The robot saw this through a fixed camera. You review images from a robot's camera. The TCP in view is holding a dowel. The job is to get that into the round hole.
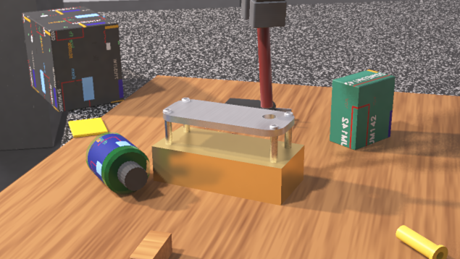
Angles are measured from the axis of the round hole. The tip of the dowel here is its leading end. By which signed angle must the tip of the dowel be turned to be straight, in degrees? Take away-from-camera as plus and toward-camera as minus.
+6°
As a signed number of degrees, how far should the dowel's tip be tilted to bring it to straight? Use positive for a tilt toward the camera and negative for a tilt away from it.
-6°
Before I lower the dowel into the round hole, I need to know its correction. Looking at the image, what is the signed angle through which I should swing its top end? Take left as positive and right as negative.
-3°
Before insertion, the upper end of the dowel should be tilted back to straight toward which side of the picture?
Right
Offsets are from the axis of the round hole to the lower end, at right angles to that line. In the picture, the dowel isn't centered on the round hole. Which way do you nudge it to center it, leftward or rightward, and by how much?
Rightward, 1.7 mm
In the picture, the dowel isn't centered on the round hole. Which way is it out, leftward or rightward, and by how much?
Leftward, 1.7 mm
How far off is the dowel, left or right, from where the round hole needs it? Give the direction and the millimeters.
1.7 mm left
